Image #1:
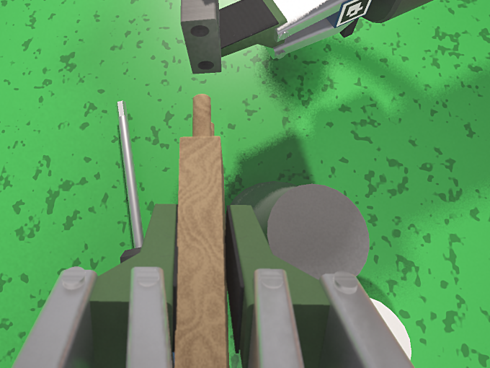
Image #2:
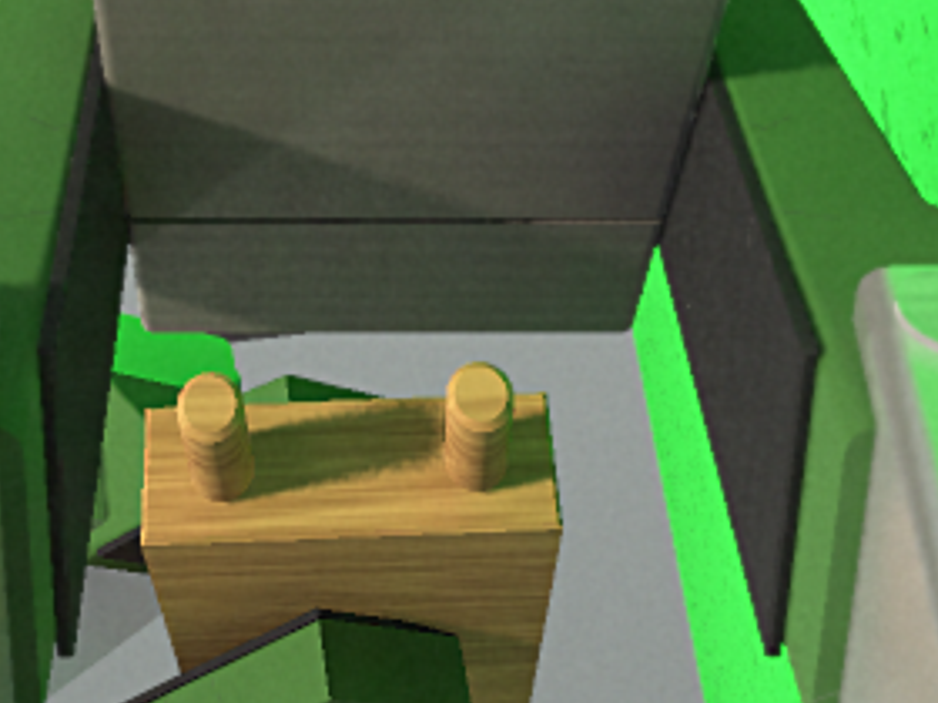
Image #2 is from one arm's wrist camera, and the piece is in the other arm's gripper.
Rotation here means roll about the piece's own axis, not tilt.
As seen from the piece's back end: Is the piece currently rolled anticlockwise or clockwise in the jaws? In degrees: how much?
anticlockwise, 7°

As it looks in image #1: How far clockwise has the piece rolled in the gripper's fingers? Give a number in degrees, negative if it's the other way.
-7

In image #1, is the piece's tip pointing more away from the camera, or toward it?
away
